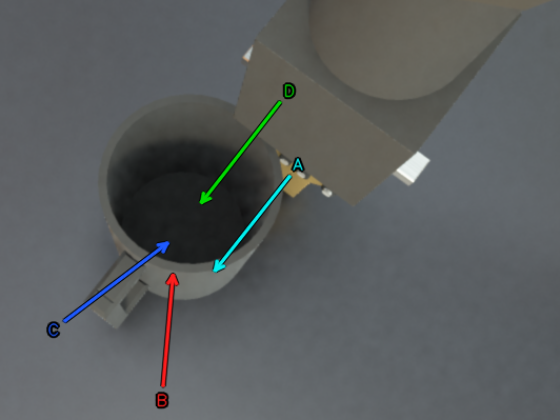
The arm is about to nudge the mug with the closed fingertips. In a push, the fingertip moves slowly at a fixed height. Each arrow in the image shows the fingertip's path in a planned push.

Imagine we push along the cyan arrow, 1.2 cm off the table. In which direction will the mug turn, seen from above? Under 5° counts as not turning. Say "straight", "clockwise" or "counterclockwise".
clockwise
